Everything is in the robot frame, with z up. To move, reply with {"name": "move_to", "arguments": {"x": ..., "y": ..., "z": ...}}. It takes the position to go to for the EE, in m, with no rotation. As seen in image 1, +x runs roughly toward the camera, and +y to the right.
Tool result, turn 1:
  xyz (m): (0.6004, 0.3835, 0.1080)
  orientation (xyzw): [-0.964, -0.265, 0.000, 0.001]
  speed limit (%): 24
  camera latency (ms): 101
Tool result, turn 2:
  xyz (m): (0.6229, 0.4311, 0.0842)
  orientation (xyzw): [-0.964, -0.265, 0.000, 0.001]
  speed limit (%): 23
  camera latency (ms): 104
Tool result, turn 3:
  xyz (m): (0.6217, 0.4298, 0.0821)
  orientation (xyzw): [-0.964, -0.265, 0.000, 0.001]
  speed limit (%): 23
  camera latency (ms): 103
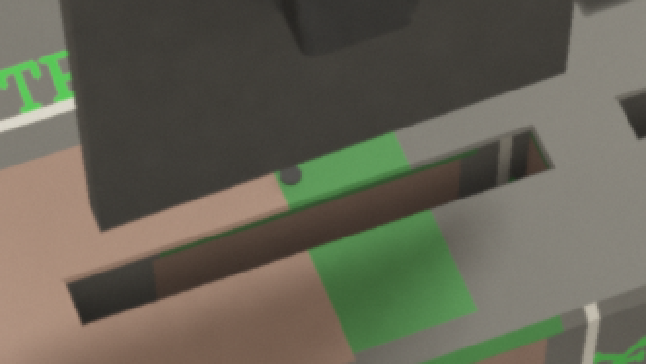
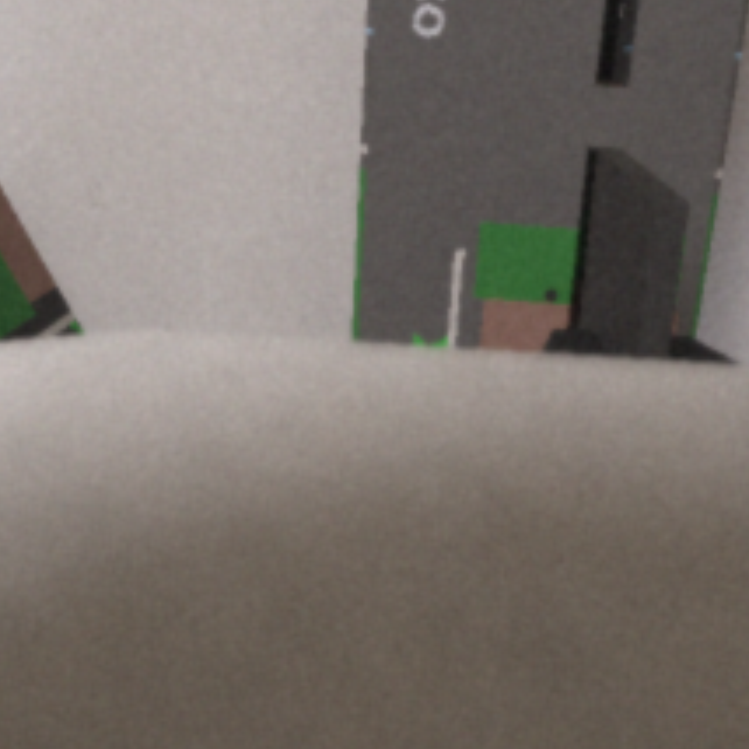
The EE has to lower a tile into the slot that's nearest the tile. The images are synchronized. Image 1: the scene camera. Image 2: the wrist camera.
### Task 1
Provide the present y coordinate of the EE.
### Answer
0.4298 m
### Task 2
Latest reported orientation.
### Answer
[-0.964, -0.265, 0.000, 0.001]
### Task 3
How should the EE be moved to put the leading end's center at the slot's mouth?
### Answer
{"name": "move_to", "arguments": {"x": 0.6235, "y": 0.4282, "z": 0.0702}}
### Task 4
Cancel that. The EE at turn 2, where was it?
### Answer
(0.6229, 0.4311, 0.0842)
